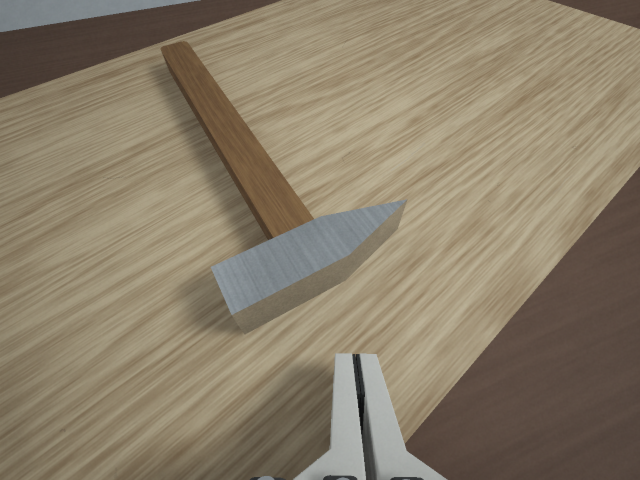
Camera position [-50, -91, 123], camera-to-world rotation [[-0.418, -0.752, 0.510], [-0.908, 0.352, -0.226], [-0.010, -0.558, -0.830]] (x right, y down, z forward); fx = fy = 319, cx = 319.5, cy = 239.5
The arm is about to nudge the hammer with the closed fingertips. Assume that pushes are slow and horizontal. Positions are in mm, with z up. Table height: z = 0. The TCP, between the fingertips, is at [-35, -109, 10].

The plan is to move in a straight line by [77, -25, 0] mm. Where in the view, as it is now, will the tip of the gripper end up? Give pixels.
[325, 195]

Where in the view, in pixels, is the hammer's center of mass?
[290, 239]

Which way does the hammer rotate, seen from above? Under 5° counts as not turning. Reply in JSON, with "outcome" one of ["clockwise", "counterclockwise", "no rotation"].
{"outcome": "counterclockwise"}
